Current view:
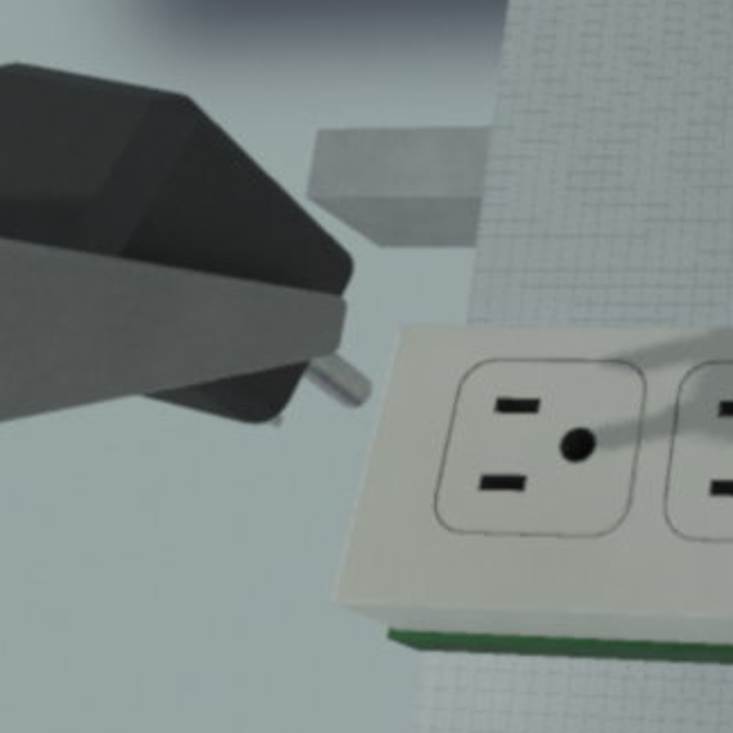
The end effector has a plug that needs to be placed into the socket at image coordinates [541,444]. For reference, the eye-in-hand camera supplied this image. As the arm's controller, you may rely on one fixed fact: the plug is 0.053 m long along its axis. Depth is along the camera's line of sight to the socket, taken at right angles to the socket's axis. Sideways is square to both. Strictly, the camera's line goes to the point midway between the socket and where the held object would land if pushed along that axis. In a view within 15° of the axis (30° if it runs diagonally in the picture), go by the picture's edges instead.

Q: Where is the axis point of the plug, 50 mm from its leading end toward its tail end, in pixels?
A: (40, 180)
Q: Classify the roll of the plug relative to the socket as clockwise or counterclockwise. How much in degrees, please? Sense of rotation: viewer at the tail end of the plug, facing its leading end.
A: clockwise, 12°
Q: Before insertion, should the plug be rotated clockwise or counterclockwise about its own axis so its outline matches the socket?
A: counterclockwise
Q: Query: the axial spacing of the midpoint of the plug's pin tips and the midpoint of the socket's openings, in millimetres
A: 32 mm
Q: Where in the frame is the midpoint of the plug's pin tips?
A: (318, 383)
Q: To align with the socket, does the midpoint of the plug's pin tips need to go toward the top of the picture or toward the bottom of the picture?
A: up
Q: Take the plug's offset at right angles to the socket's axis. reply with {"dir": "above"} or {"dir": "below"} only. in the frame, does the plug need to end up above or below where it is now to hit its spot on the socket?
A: {"dir": "above"}
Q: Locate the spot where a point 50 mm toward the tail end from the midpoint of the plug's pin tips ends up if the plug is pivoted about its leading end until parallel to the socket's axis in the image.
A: (40, 177)
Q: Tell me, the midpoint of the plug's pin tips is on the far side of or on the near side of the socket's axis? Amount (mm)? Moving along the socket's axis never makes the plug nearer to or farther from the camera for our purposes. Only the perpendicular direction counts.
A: far side, 14 mm
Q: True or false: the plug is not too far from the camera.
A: False
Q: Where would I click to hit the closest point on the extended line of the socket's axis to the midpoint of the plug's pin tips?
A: (460, 363)
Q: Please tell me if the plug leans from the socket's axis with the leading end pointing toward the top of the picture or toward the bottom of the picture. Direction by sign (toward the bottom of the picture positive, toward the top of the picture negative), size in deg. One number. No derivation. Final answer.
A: 0
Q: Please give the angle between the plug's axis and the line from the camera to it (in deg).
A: 37°
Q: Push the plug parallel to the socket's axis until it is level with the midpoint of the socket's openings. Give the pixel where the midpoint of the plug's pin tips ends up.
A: (421, 460)
